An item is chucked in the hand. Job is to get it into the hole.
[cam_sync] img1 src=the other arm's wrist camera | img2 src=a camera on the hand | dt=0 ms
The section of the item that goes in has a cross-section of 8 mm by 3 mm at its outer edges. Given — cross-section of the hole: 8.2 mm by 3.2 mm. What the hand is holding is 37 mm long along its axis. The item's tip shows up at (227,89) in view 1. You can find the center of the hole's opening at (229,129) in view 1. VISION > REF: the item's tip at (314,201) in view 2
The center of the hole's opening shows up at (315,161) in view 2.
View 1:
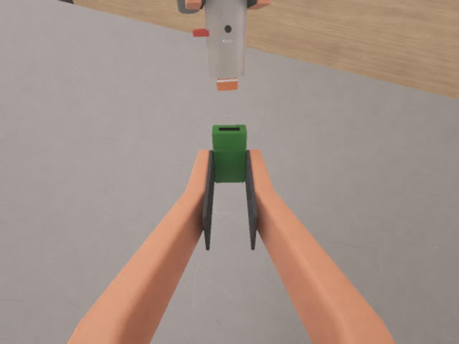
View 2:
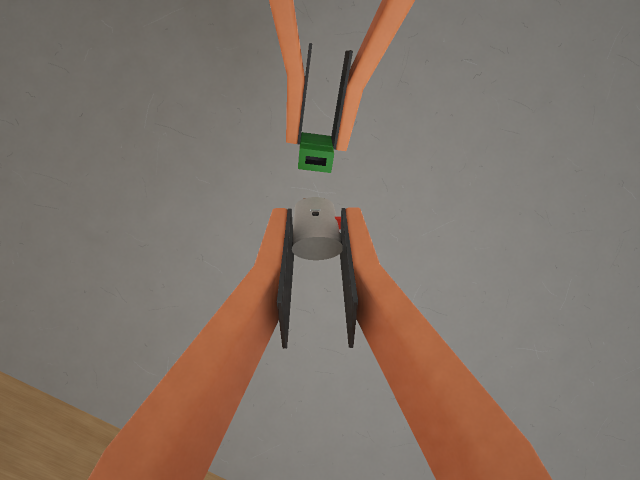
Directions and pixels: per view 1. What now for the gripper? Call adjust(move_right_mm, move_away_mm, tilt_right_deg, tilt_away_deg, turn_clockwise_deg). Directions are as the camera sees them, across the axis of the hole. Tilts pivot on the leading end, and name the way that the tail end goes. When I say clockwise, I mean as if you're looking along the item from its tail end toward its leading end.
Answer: adjust(0.7, -11.3, 0, 6, 8)
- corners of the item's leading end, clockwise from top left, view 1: (216,88), (236,87), (237,89), (217,91)
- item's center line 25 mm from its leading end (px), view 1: (226,15)
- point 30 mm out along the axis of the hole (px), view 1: (228,42)
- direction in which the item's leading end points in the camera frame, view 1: [0.01, 0.77, 0.64]
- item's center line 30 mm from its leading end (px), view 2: (316,237)
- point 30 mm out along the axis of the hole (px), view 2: (317,194)
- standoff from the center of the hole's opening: 12.4 mm
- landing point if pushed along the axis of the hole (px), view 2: (313,187)
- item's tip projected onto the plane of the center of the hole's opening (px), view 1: (227,118)
